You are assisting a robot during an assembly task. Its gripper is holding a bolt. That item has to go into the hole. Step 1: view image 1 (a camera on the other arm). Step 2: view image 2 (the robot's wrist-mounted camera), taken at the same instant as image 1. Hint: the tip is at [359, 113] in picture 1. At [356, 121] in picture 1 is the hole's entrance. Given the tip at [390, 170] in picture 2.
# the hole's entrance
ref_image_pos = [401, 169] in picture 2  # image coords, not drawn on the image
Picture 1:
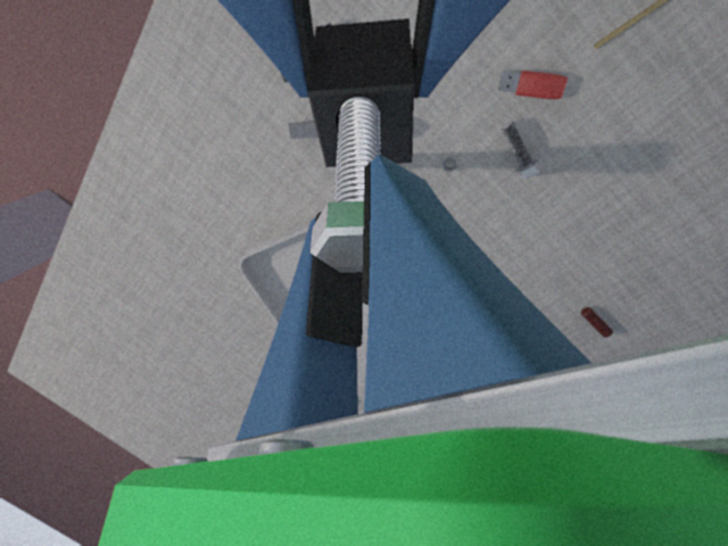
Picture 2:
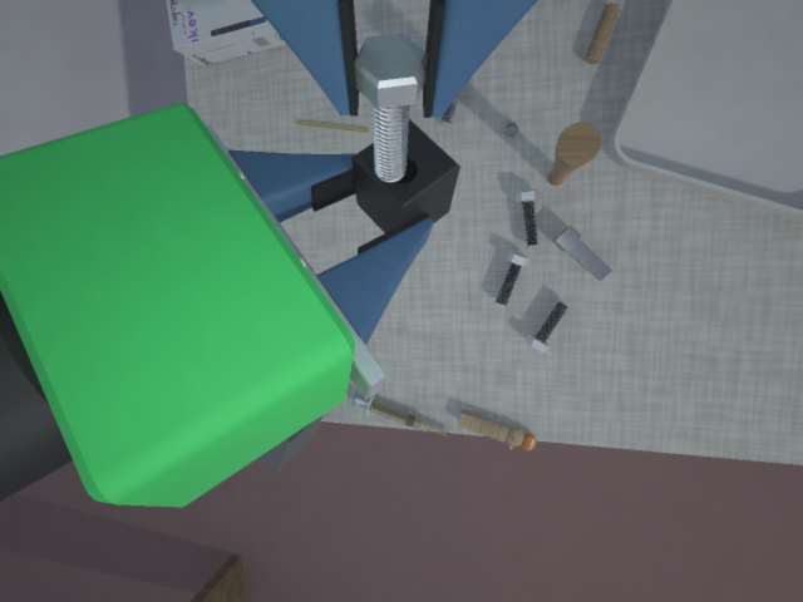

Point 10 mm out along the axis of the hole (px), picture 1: [355, 149]
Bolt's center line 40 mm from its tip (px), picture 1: [355, 252]
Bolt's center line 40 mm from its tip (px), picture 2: [391, 58]
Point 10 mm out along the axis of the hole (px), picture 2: [402, 148]
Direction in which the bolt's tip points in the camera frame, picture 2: [-0.03, 0.34, 0.94]
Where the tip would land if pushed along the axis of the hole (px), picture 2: [390, 172]
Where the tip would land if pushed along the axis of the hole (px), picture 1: [360, 109]

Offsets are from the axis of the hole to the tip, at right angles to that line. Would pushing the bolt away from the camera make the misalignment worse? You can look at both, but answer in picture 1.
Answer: No

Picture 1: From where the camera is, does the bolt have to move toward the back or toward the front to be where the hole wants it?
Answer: back

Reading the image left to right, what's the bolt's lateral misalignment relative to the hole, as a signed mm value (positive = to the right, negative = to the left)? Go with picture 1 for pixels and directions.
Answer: +0.8 mm

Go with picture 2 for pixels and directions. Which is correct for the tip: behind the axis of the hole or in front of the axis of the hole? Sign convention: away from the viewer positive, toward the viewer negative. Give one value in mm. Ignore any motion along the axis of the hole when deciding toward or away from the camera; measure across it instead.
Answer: -1.4

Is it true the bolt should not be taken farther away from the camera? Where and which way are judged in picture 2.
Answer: No
